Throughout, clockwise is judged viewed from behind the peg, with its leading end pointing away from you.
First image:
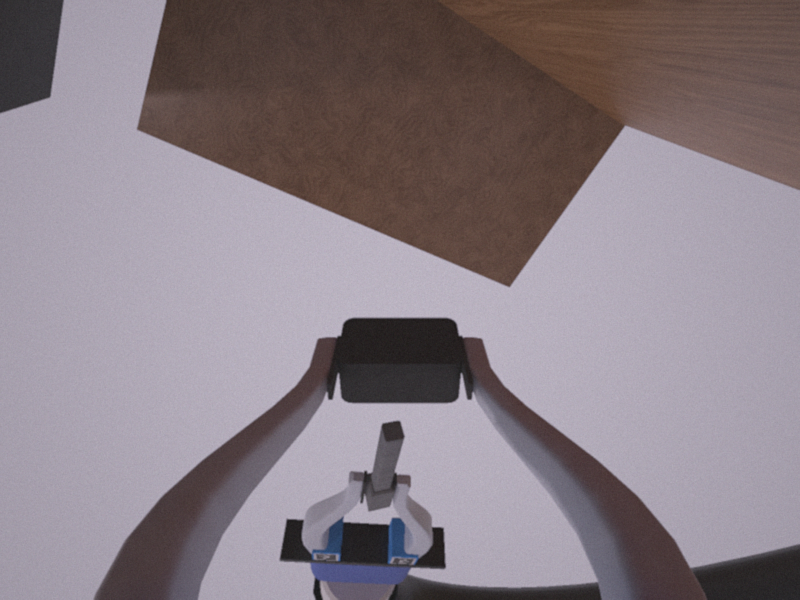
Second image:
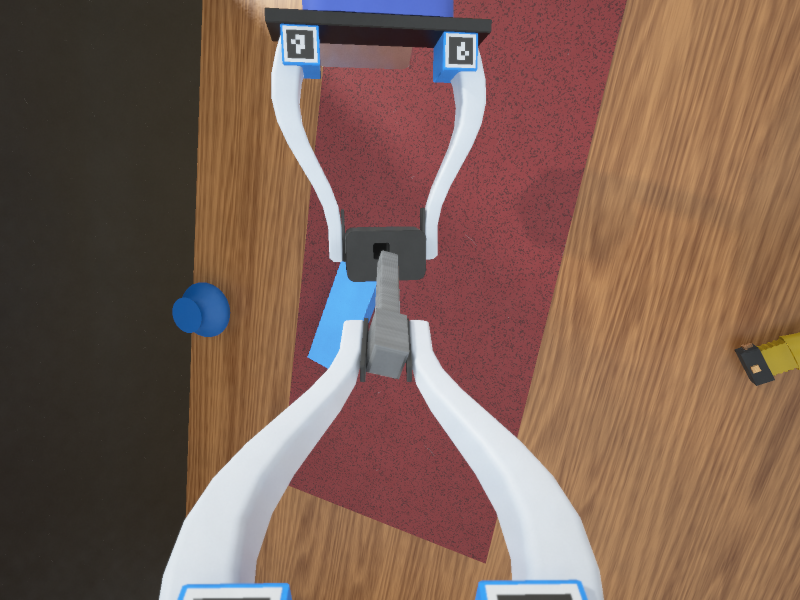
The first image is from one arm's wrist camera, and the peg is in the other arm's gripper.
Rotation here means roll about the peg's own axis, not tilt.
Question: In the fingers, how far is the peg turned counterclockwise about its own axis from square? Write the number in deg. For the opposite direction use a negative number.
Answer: -15.7
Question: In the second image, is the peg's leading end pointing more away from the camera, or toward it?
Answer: Away
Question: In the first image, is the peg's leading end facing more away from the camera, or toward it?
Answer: Toward
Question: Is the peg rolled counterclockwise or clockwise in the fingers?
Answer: Clockwise
